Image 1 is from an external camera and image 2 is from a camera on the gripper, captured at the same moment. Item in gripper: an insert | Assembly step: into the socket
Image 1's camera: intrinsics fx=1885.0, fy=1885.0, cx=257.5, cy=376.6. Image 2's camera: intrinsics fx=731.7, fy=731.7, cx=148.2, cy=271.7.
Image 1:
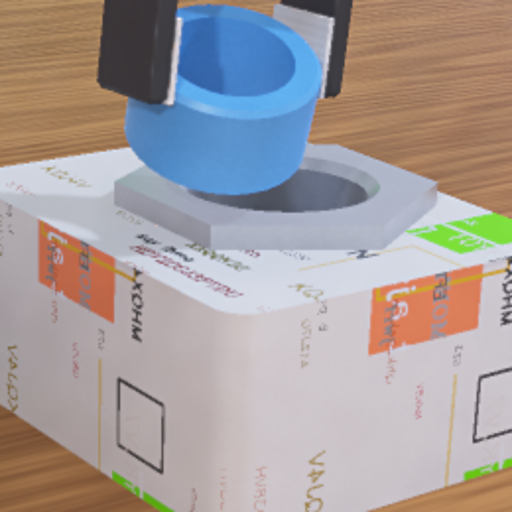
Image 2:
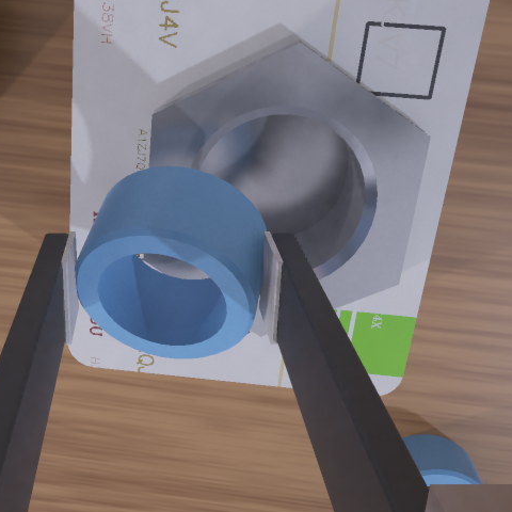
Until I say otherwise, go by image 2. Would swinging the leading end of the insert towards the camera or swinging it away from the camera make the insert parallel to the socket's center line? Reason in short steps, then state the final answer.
Leading end at (182, 236)
10 mm back along its center line: (170, 272)
If it were straight, that would be at (178, 255)
The difference has a component of 18.7 px away from the camera
At about 5.17 px/mm, that's 18.7 / 5.17 = 3.6 mm
Its tail end leans asin(3.6 / 10) = 21° that way, so its leading end points towards the camera
Answer: away
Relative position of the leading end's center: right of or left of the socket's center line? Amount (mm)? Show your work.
Leading end at (182, 236), socket at (279, 202)
Gap along the axis ≈ 12.5 mm
Pushed straight in, it lands at (185, 215)
Its miss has a component of 93.4 px left
Scale that way ≈ 4.95 px/mm
Offset = 93.4 / 4.95 = 18.9 mm
Answer: left, 18.9 mm
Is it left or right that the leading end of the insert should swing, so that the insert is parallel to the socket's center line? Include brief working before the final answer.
Leading end at (182, 236)
10 mm back along its center line: (170, 272)
If it were straight, that would be at (178, 255)
The difference has a component of 9.2 px left
At about 5.57 px/mm, that's 9.2 / 5.57 = 1.7 mm
Its tail end leans asin(1.7 / 10) = 10° that way, so its leading end points right
Answer: left
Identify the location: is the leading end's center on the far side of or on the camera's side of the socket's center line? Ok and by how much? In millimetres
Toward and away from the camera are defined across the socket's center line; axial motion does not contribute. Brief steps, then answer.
Image 2: leading end at (182, 236), socket at (279, 202)
Image 1: leading end at (215, 135), socket at (278, 181)
Let g be the gap along the axis, d the offset away from image 2's camera, and s the offset to the right in image 2
s ≈ -18.9 mm
In image 2 it looks 2.5 mm out along the axis: 0.31 g + 0.93 d + 0.19 s = 2.5
In image 1 it looks 7.7 mm out along the axis: 0.96 g - 0.2 d + 0.2 s = 7.7
Solving: g = 12.5 mm, d = 2.4 mm
Answer: far side, 2.4 mm
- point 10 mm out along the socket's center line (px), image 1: (280, 130)
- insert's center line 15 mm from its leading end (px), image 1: (228, 67)
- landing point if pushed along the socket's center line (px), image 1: (212, 202)
